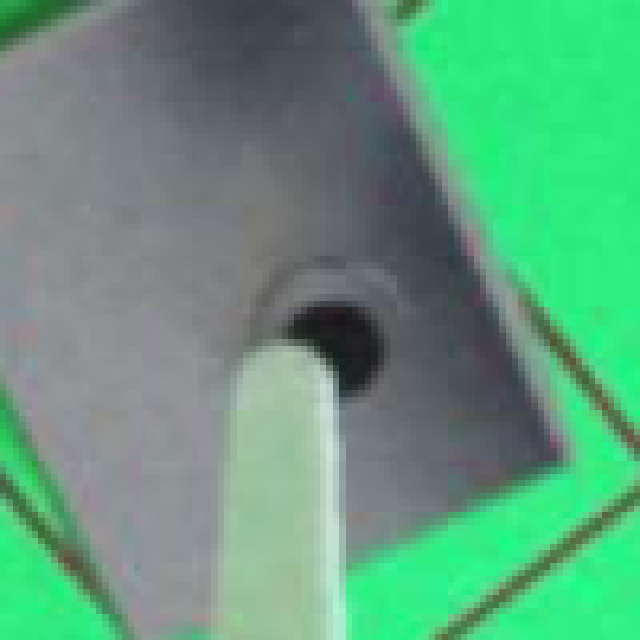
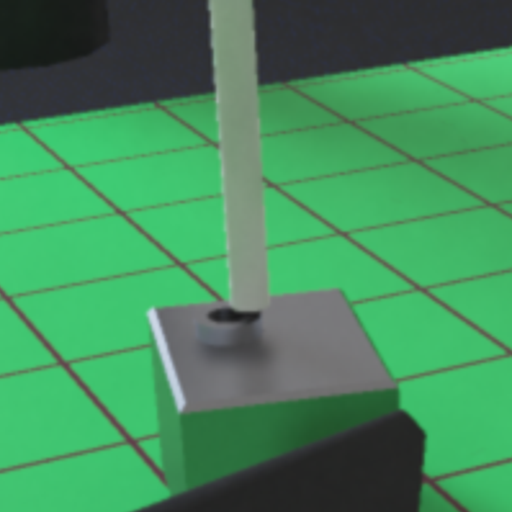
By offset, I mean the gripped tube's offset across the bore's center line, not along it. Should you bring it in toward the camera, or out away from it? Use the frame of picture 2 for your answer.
In toward the camera

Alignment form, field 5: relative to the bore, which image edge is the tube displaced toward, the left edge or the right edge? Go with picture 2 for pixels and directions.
Right edge

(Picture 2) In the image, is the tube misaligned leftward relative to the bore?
No
